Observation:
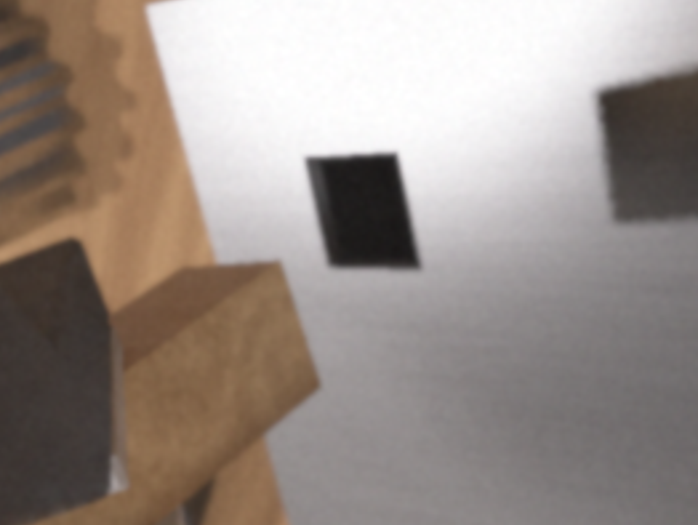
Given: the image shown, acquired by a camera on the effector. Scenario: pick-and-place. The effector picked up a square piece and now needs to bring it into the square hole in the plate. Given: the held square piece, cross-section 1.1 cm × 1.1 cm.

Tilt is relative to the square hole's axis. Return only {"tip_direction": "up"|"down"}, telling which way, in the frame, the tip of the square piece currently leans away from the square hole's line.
{"tip_direction": "up"}
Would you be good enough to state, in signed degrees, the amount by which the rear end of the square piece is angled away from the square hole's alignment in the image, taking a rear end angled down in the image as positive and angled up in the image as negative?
+3°
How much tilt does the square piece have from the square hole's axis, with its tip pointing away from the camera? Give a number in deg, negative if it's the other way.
1
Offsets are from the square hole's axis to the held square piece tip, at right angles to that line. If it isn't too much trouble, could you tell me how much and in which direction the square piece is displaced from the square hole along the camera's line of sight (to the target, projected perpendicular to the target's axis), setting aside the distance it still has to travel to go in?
10 mm toward the camera
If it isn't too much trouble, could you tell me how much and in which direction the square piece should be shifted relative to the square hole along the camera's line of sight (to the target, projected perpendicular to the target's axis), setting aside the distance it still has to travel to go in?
10 mm away from the camera
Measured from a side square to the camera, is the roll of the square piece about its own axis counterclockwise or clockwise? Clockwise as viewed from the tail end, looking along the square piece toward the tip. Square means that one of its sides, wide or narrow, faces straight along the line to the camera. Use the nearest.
clockwise
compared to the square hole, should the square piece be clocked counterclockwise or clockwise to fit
clockwise
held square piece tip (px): (250, 326)
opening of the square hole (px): (361, 212)
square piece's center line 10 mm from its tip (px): (171, 385)
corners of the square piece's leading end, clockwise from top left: (181, 266), (281, 259), (322, 387), (223, 384)
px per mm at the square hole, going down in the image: 10.2
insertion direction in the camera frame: [0.68, -0.51, 0.53]
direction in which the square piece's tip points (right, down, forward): [0.65, -0.54, 0.54]
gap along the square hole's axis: 28 mm
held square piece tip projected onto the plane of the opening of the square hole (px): (445, 199)
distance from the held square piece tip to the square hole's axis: 10 mm
